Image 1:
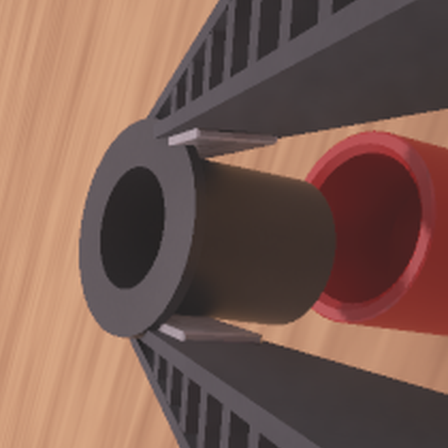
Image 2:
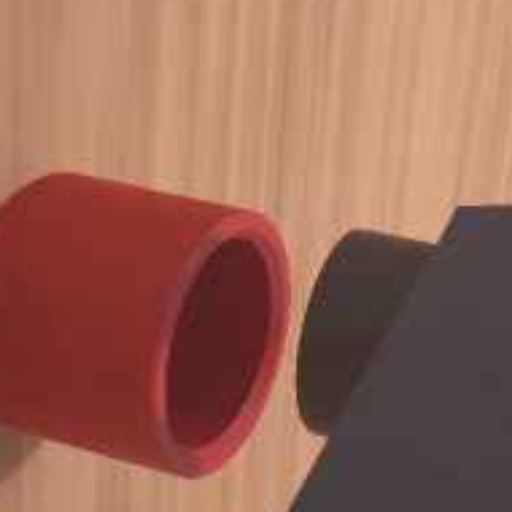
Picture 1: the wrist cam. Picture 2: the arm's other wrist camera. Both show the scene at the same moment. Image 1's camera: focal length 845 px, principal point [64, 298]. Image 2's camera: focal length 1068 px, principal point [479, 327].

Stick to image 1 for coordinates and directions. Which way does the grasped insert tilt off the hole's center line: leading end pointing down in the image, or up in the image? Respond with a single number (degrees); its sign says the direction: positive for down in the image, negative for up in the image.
0
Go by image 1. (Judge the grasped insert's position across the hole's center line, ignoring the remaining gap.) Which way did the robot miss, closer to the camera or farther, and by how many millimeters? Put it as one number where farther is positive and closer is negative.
-1.3 mm
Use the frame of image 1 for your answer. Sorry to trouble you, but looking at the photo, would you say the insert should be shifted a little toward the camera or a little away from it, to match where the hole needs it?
away
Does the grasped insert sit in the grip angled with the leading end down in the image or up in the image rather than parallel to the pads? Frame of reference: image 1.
Down
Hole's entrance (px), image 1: [352, 227]
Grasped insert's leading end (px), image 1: [281, 252]
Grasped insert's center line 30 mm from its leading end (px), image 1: [136, 229]
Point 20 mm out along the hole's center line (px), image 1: [268, 210]
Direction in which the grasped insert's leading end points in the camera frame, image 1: [0.89, 0.10, 0.44]
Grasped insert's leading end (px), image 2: [342, 332]
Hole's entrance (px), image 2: [230, 345]
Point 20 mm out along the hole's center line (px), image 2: [371, 380]
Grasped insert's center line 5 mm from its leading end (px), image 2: [379, 340]
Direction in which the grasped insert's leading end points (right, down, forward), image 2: [-0.95, -0.21, 0.23]
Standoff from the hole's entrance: 16.4 mm
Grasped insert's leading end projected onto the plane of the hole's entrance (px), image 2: [224, 304]
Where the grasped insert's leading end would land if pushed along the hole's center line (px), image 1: [349, 263]
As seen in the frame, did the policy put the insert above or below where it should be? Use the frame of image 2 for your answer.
Above
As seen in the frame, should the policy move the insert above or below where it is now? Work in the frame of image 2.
Below
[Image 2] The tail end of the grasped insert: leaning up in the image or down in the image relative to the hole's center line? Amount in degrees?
0 degrees
